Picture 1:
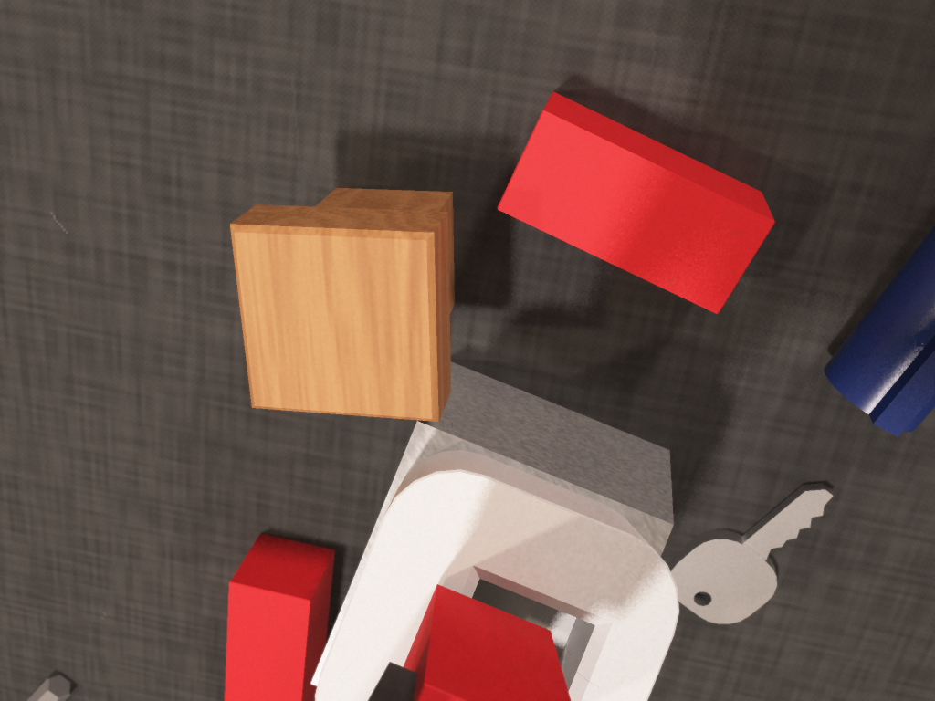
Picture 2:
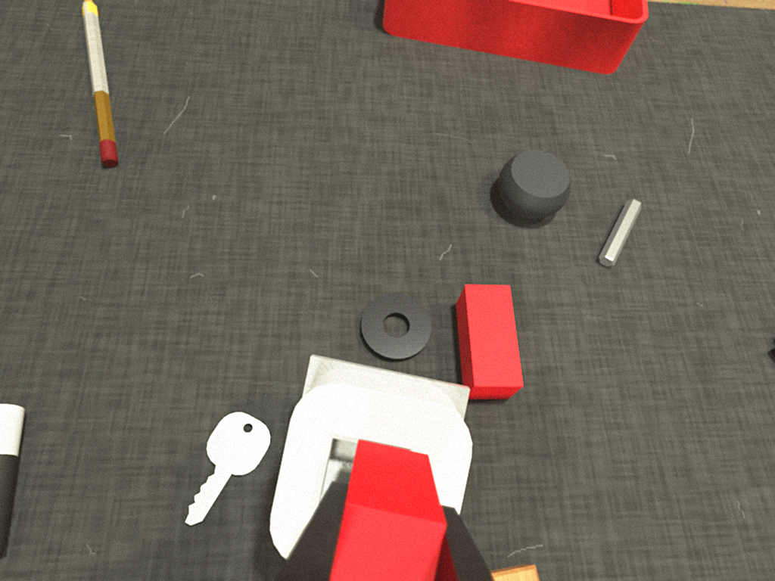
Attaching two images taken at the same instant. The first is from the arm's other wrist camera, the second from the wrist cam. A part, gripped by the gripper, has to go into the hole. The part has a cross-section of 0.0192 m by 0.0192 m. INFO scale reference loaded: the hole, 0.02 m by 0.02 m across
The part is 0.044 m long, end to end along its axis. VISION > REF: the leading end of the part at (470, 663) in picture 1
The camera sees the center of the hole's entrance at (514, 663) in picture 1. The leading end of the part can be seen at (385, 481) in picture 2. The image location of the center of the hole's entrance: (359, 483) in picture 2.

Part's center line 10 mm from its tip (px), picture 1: (470, 686)
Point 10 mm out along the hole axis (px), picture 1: (518, 686)
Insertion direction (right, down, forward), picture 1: [0.00, 0.00, 1.00]
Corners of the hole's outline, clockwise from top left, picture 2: (331, 439), (403, 454), (388, 527), (316, 512)
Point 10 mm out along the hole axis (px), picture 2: (357, 497)
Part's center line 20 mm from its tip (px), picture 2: (385, 512)
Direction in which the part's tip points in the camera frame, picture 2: [0.00, 0.00, 1.00]
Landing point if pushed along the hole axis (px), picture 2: (385, 480)
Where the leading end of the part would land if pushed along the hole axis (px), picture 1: (470, 661)

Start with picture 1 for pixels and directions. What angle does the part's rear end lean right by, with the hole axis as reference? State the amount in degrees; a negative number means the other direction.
0

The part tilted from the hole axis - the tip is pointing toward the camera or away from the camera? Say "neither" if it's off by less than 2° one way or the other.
neither

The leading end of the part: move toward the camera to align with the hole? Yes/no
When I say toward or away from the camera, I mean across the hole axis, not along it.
No

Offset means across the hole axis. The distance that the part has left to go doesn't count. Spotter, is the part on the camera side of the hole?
Yes
